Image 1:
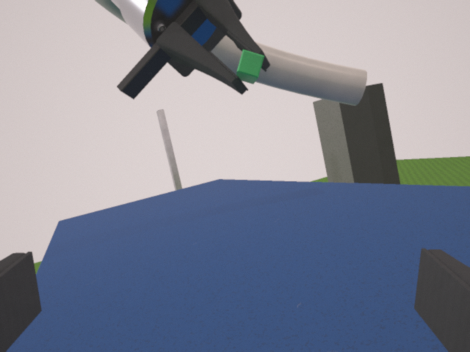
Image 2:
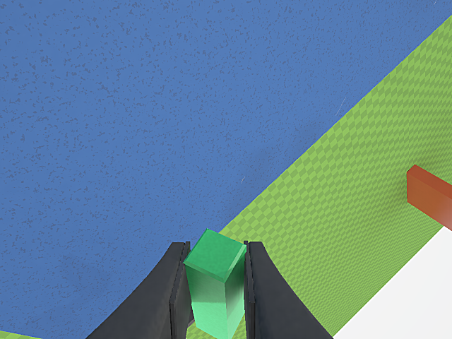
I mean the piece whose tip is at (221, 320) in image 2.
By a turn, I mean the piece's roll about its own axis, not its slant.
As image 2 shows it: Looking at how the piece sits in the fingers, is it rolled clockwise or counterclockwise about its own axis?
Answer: Clockwise

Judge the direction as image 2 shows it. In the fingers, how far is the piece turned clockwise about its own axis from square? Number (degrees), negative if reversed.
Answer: 28
